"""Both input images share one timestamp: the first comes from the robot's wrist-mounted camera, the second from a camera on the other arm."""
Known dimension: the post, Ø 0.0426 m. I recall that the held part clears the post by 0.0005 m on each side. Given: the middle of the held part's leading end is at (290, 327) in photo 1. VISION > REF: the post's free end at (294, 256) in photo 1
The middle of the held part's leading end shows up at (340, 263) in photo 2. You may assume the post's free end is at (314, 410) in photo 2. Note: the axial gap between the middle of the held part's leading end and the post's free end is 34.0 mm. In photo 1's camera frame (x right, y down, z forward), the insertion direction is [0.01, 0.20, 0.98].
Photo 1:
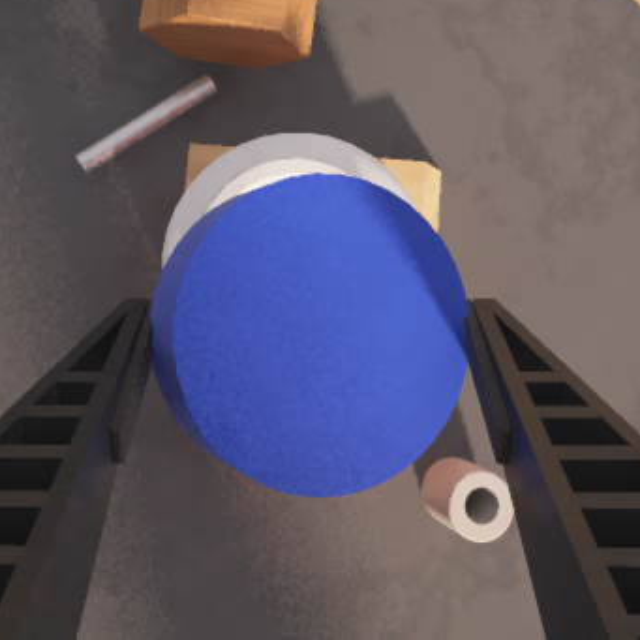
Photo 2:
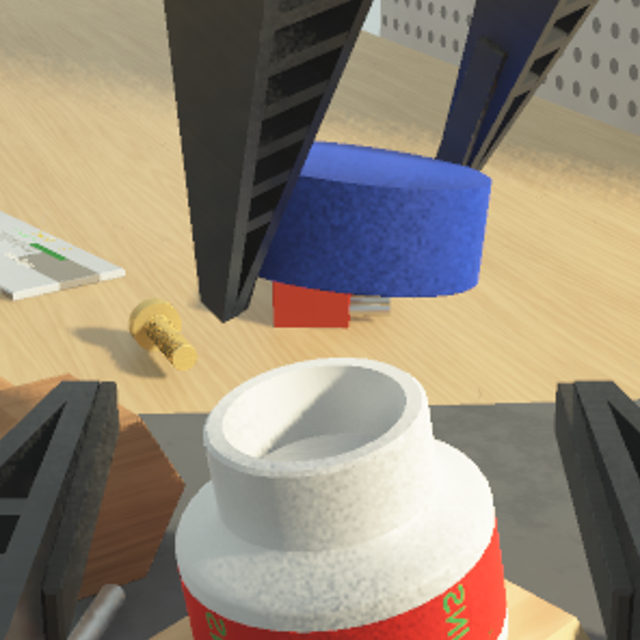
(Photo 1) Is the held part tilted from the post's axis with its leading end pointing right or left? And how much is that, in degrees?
Left, 20 deg

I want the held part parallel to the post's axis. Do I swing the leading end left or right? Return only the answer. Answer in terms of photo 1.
Right

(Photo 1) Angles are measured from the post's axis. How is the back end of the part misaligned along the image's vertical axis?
Tilted down

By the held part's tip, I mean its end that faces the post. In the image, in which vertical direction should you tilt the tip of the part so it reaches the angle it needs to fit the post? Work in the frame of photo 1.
Down

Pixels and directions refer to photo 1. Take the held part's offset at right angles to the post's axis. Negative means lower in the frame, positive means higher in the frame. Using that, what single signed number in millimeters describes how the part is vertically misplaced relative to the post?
-14 mm

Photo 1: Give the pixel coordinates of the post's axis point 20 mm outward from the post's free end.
(292, 248)

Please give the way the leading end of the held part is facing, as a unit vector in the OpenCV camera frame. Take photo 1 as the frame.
[-0.33, 0.16, 0.93]

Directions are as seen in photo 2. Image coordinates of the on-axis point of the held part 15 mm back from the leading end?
(351, 178)

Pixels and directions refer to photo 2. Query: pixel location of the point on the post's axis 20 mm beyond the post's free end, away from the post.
(297, 315)

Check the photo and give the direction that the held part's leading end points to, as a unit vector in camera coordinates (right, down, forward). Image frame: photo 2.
[-0.12, 0.99, 0.11]

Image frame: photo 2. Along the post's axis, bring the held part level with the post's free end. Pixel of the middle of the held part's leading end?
(368, 432)

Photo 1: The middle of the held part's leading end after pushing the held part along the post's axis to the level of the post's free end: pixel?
(294, 328)

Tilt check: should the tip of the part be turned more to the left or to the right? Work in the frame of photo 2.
right

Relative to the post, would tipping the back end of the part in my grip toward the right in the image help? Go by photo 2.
No
